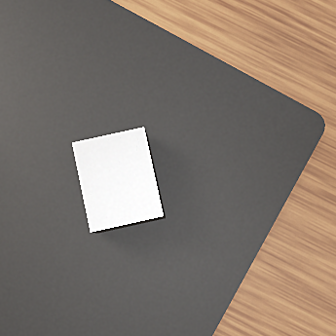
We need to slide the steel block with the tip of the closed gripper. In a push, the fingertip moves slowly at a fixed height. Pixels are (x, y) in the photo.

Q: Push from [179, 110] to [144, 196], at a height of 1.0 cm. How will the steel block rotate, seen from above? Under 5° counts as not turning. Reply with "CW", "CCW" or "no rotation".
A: CW

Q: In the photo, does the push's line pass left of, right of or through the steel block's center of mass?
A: Right of it

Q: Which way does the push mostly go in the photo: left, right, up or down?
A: down
